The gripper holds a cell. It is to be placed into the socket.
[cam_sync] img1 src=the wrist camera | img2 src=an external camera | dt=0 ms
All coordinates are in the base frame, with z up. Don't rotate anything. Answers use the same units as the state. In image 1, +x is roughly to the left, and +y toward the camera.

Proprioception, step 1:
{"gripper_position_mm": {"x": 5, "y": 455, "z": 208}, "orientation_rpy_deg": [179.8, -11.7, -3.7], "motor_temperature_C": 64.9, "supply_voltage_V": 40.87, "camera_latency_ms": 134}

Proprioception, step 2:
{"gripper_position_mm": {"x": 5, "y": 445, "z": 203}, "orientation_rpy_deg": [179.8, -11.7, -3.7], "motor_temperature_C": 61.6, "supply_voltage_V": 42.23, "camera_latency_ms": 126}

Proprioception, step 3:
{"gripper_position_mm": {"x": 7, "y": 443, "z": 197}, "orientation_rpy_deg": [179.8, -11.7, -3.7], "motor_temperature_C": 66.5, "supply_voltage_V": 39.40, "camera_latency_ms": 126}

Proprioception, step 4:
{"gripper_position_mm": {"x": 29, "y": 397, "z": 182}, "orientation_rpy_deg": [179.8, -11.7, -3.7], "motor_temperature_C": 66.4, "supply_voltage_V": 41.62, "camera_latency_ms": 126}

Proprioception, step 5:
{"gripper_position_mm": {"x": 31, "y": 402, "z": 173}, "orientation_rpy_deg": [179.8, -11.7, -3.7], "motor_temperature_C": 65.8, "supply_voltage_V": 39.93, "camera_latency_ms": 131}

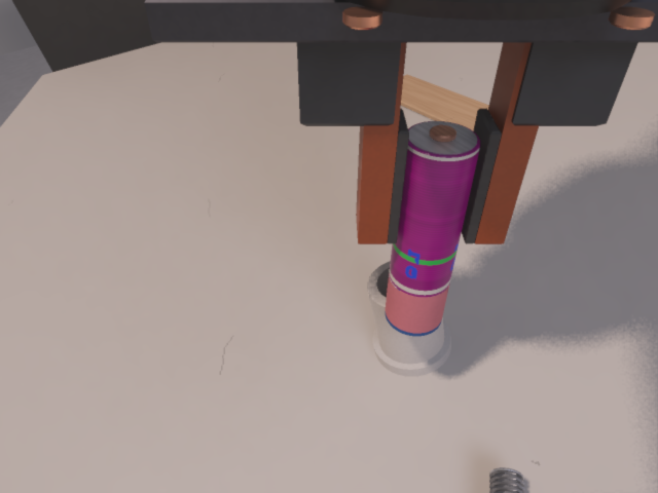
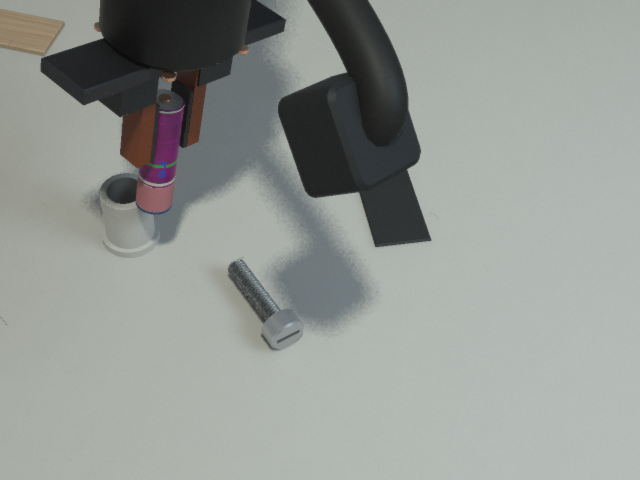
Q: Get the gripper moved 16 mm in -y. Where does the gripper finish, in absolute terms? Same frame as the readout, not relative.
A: {"x": 31, "y": 386, "z": 173}
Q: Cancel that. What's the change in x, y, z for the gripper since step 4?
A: {"x": 2, "y": 5, "z": -9}
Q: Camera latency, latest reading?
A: 131 ms
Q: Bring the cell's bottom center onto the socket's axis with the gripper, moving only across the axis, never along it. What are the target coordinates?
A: {"x": 31, "y": 385, "z": 173}
